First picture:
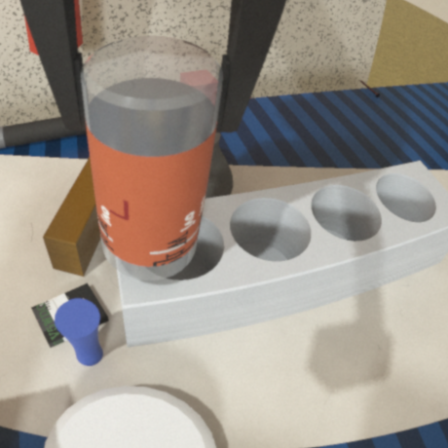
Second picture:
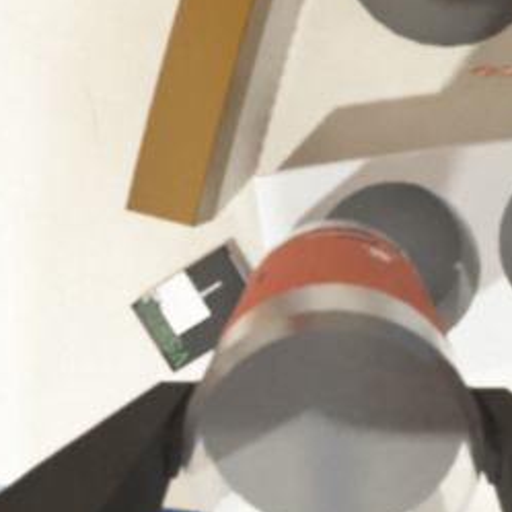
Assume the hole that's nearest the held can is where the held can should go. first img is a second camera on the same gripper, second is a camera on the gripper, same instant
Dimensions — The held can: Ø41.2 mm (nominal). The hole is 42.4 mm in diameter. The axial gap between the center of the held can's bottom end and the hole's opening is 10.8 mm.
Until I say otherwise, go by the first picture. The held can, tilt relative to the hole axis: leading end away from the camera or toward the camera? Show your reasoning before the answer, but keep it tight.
Leading end at [149, 242]
50 mm back along its center line: [150, 159]
If it were straight, that would be at [147, 152]
The difference has a component of 6.2 px toward the camera
At about 1.79 px/mm, that's 6.2 / 1.79 = 3.5 mm
Its tail end leans asin(3.5 / 50) = 4° that way, so its leading end points away from the camera
=> Away

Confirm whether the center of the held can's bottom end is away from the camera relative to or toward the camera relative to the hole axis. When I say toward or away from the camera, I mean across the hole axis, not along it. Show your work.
Leading end at [149, 242], hole at [179, 243]
Gap along the axis ≈ 10.8 mm
Pushed straight in, it lands at [149, 256]
Its miss has a component of 14.2 px toward the camera
Scale that way ≈ 1.68 px/mm
Offset = 14.2 / 1.68 = 8.5 mm
=> Toward

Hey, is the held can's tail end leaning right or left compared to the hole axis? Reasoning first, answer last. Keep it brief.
Leading end at [149, 242]
50 mm back along its center line: [150, 159]
If it were straight, that would be at [147, 152]
The difference has a component of 3.9 px right
At about 2.86 px/mm, that's 3.9 / 2.86 = 1.4 mm
Its tail end leans asin(1.4 / 50) = 2° that way, so its leading end points left
=> Right
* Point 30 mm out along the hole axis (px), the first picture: [182, 198]
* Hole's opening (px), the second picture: [395, 267]
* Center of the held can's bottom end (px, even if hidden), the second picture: [335, 305]
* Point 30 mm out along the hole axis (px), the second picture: [401, 285]
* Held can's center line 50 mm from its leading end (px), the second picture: [334, 374]
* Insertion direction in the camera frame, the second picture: [-0.01, -0.17, 0.99]
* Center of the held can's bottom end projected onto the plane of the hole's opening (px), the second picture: [336, 298]

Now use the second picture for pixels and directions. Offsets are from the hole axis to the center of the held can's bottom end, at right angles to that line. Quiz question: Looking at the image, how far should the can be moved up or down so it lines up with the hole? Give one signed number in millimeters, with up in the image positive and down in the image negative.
+7.6 mm

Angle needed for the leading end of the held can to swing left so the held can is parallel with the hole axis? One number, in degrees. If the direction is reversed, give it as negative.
-1

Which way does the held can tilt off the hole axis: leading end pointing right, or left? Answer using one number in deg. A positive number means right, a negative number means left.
-1
